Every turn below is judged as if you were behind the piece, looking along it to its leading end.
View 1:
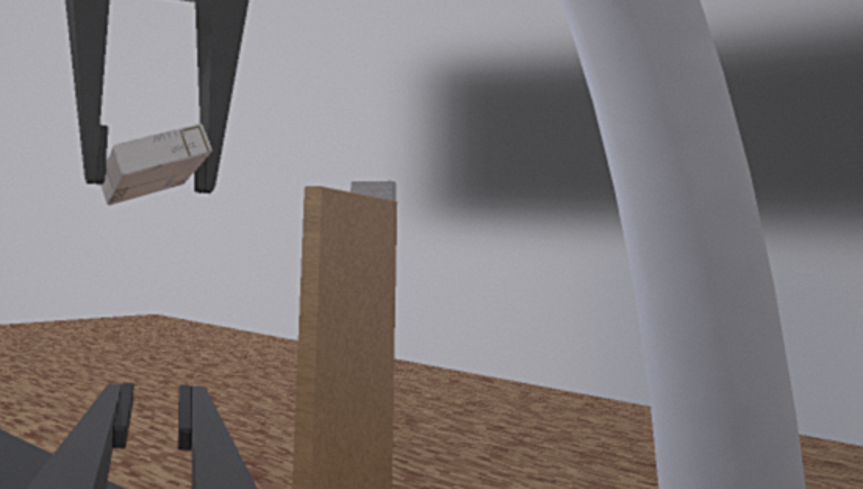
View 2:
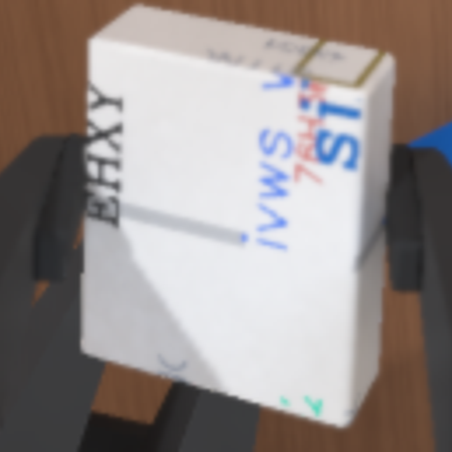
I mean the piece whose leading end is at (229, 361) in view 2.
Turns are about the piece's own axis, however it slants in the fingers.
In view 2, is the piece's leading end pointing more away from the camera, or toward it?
away
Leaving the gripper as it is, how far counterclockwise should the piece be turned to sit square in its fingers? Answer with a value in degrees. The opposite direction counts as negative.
21
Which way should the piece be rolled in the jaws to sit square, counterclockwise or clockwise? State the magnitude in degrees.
counterclockwise, 21°
